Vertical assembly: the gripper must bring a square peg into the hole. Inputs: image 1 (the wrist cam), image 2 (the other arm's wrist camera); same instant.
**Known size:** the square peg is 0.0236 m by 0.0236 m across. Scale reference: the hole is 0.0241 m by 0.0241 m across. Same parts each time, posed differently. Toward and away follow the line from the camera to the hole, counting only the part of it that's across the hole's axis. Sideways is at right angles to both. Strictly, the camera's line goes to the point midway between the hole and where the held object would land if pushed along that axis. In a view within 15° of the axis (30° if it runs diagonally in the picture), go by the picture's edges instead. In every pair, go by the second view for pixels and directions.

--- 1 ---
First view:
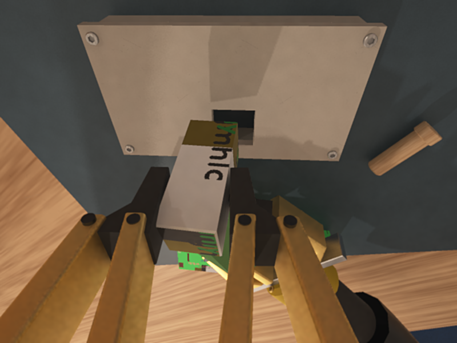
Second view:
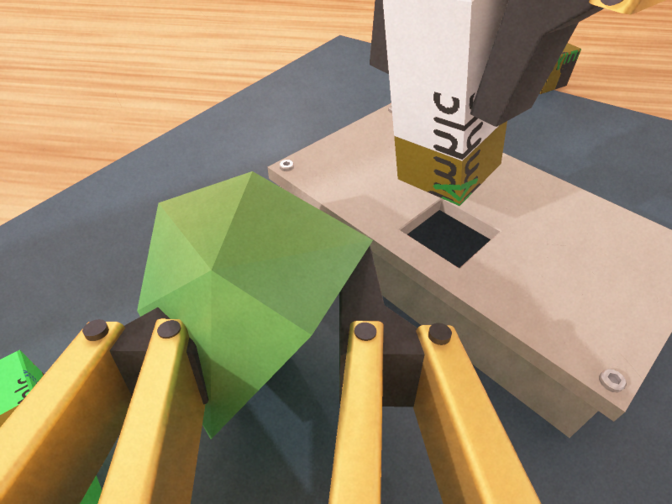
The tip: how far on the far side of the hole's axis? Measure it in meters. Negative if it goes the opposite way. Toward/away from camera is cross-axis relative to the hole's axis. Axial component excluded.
+0.0085
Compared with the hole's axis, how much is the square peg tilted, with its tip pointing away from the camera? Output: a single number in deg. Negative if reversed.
+6
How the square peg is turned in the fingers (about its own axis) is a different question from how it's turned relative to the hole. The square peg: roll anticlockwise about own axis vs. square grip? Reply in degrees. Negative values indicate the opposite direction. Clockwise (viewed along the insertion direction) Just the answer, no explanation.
+3
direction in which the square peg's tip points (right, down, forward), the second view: [0.18, 0.65, 0.74]

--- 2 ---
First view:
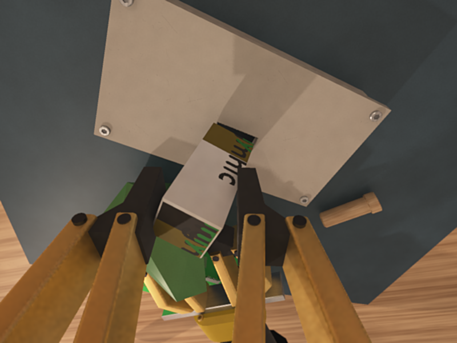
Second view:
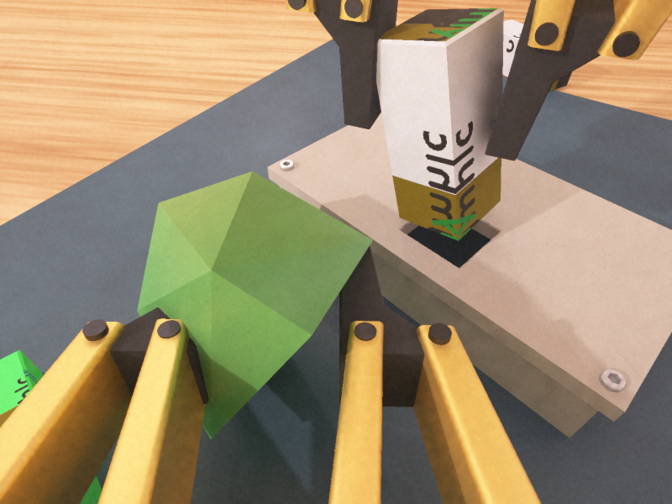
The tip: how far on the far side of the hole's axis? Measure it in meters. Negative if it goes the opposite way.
+0.0030
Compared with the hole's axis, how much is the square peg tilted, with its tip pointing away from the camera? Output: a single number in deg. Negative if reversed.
-1
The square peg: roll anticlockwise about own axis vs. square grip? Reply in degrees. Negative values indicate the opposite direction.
-23
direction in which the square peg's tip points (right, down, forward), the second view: [0.23, 0.74, 0.63]

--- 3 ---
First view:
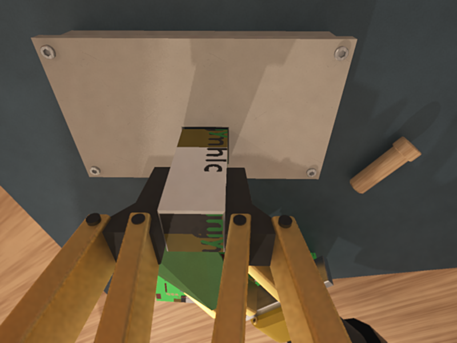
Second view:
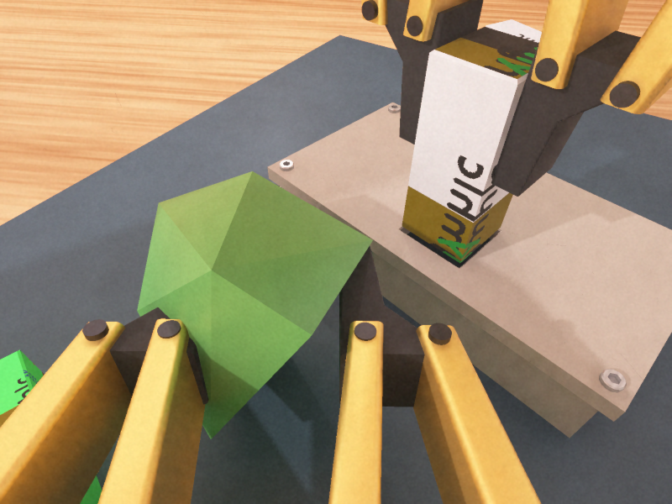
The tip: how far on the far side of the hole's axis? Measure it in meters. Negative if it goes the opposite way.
0.0000
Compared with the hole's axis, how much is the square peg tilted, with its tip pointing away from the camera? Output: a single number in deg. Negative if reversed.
0
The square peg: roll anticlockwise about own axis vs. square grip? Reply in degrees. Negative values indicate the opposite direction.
0
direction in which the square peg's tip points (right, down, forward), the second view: [0.00, 0.69, 0.72]

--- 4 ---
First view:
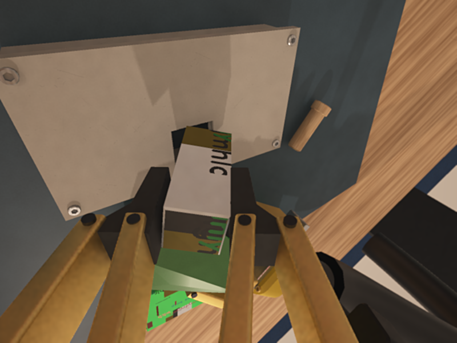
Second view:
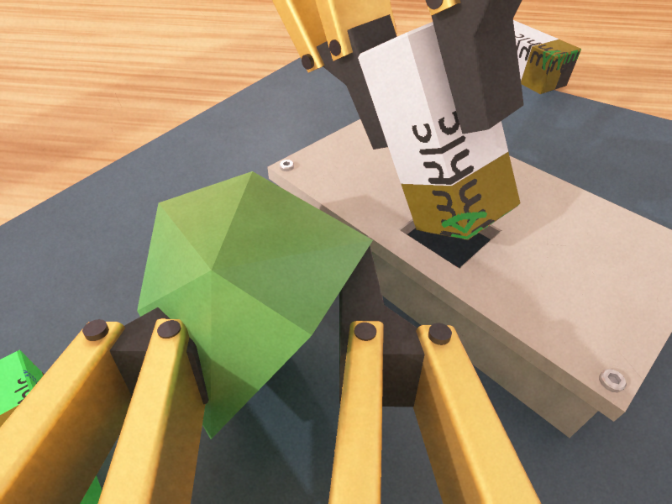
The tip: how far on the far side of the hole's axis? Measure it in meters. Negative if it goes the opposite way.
-0.0007
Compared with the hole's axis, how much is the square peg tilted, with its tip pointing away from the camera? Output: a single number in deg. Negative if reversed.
-14
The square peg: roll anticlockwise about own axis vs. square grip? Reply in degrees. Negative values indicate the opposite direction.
-11
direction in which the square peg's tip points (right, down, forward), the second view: [0.37, 0.86, 0.35]

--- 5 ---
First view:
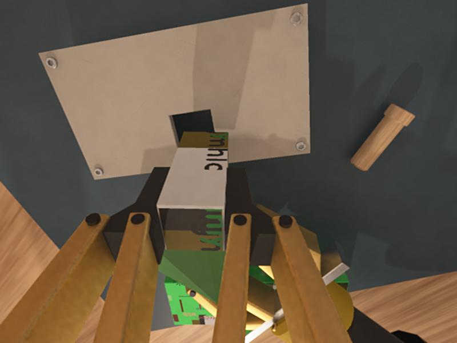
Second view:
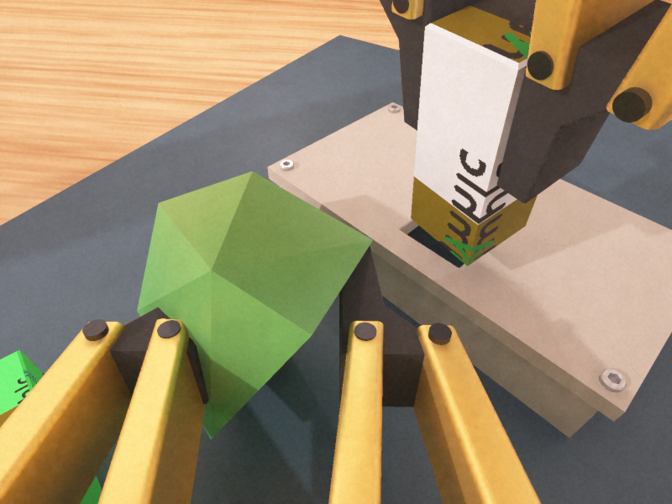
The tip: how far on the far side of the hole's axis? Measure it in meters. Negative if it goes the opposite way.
-0.0098
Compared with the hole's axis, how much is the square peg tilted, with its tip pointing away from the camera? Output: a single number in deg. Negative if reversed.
+6
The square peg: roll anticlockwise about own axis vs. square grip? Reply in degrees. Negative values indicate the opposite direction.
0
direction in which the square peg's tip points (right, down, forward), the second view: [0.09, 0.62, 0.78]

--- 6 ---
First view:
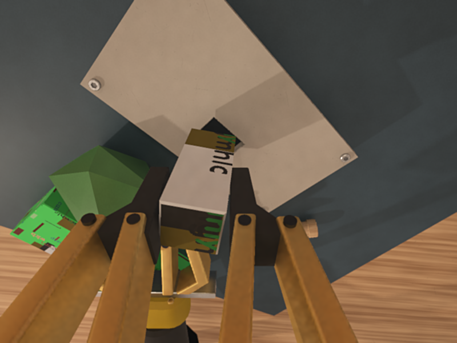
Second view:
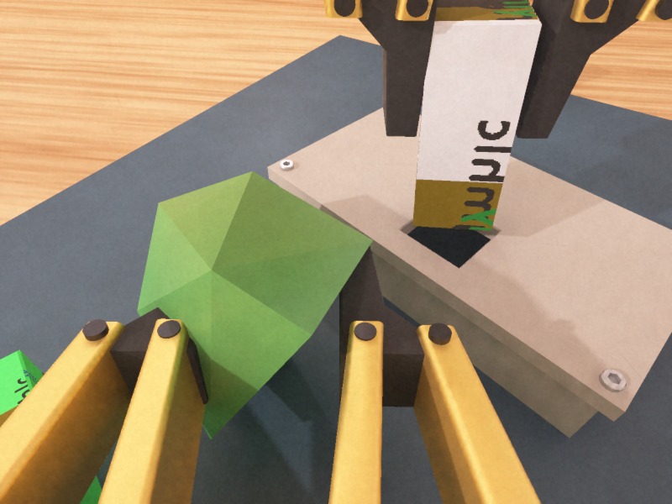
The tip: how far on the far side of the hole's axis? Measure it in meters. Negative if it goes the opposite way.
+0.0010
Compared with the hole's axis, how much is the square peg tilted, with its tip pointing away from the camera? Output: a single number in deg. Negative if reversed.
-2
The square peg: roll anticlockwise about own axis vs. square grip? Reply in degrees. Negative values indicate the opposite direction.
-9
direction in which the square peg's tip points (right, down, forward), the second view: [0.06, 0.73, 0.68]
